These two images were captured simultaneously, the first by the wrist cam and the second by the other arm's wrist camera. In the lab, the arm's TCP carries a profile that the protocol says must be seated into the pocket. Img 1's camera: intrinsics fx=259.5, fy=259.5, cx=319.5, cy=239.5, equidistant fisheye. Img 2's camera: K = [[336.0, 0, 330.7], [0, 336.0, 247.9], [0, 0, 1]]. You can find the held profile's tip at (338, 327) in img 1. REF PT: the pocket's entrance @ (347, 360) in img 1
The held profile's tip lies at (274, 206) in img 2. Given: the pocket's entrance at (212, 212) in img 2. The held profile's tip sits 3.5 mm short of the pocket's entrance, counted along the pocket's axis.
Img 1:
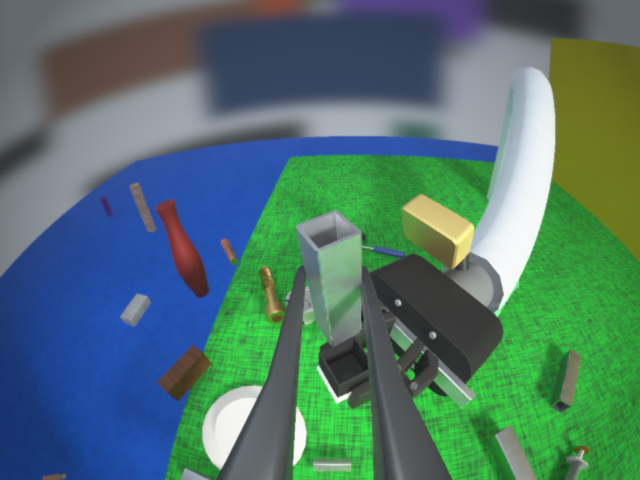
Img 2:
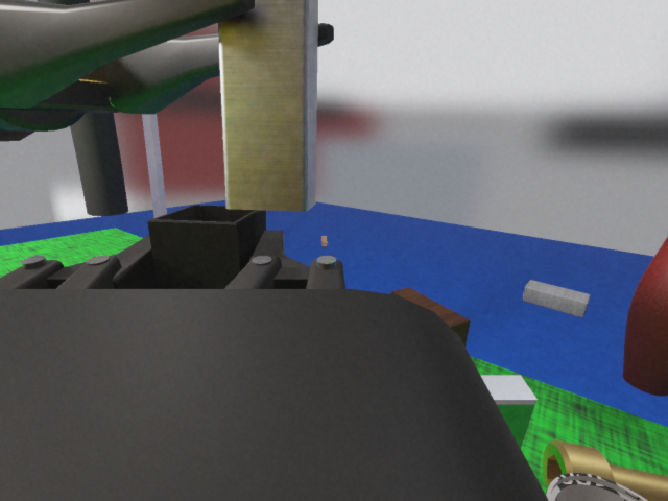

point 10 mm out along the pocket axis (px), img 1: (348, 352)
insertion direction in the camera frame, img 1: [0.04, 0.79, 0.61]
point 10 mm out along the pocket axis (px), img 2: (208, 177)
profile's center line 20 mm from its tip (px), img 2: (273, 127)
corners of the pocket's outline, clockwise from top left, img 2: (154, 219), (194, 205), (259, 207), (233, 222)
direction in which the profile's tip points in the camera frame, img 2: [-0.02, 0.97, 0.22]
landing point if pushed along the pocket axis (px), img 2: (275, 218)
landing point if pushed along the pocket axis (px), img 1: (338, 330)
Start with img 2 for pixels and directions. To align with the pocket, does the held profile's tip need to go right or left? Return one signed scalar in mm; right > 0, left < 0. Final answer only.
-17.1
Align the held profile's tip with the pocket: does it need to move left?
yes
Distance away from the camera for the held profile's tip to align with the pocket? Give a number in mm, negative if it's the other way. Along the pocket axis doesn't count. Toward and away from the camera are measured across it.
12.1
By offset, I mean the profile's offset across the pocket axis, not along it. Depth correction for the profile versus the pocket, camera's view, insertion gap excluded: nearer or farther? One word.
farther
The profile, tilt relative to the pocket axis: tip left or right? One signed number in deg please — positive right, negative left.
-2
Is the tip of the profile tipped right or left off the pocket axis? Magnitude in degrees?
2 degrees left
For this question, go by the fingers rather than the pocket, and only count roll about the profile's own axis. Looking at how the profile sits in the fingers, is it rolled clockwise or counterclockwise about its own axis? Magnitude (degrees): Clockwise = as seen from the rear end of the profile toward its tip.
29 degrees counterclockwise
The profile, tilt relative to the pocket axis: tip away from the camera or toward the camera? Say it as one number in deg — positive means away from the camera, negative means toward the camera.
-4
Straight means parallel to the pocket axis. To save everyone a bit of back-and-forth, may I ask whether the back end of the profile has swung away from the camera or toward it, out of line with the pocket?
Away
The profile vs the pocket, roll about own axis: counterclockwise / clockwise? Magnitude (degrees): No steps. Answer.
2 degrees counterclockwise
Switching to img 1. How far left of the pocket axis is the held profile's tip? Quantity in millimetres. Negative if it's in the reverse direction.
6.3
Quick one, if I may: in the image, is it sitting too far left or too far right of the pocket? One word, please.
left
